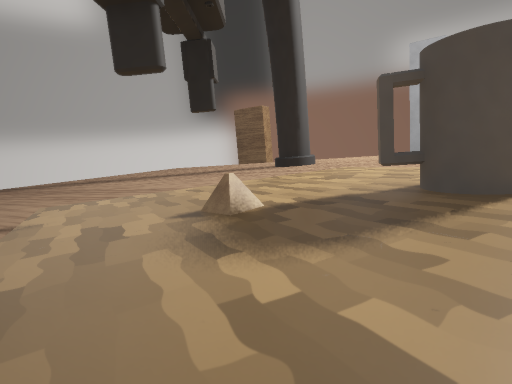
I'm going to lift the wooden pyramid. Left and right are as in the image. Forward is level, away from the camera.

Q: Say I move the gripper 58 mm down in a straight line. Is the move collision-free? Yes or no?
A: Yes
